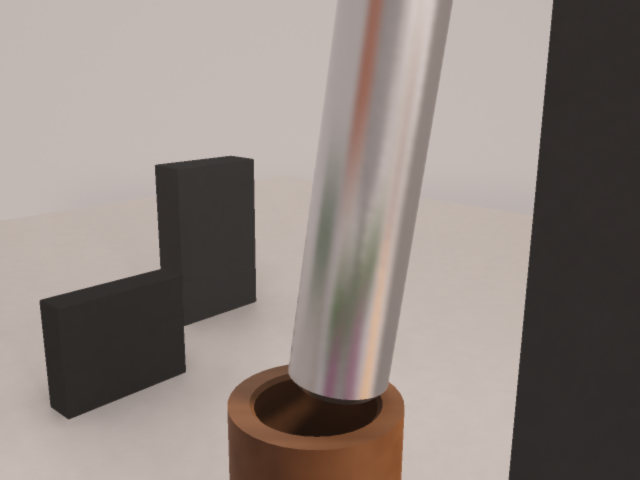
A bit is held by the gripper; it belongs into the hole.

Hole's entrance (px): [316, 400]
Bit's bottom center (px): [336, 385]
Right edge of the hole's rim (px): [377, 401]
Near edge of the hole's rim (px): [314, 433]
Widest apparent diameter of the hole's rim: 124 px
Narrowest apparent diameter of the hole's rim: 61 px
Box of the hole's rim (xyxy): [254, 373, 377, 433]
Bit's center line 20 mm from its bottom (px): [377, 112]
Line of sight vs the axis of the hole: 62 deg
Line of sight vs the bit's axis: 65 deg
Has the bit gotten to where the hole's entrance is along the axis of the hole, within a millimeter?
Yes
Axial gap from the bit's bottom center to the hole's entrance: 0.9 mm
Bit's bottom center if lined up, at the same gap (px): [316, 389]
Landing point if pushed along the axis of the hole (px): [336, 396]
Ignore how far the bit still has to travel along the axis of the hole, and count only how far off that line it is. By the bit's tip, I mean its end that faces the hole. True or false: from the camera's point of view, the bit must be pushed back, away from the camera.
False
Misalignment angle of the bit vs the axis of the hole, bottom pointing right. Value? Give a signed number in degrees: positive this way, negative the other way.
-7
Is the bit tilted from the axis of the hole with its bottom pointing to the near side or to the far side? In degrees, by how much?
Near side, 2 deg
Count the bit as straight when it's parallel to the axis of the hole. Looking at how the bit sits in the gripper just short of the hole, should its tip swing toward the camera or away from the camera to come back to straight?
Its tip should swing 2° away from the camera.
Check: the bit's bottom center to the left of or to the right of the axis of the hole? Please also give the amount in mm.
Right, 1.5 mm
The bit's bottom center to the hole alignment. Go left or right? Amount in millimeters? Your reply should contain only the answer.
Left, 1.5 mm
